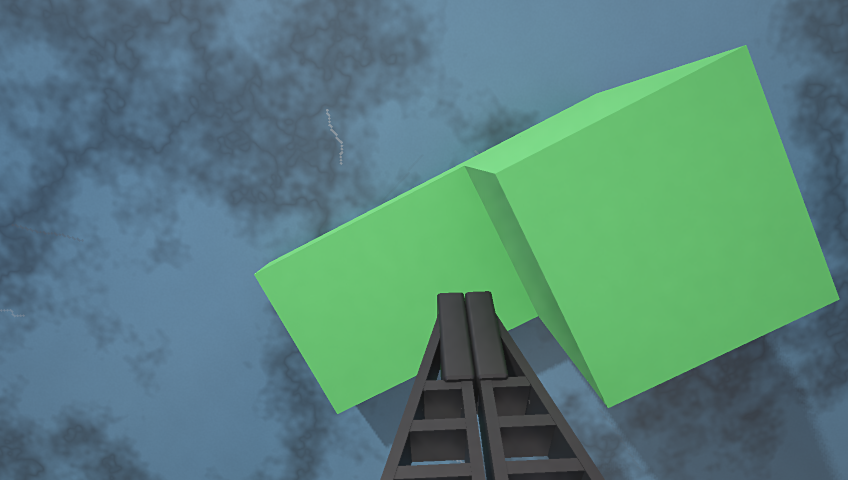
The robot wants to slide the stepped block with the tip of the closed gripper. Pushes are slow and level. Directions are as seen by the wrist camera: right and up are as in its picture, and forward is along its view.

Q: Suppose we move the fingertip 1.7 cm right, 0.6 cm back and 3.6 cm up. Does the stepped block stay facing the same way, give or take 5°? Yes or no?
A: No

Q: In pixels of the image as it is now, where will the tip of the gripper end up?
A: [543, 150]

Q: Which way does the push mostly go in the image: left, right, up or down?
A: up

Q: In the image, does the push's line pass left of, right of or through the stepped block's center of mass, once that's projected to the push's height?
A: Left of it

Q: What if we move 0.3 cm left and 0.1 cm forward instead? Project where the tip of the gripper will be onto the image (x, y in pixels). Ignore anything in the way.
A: [449, 310]

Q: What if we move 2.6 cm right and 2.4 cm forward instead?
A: [547, 298]
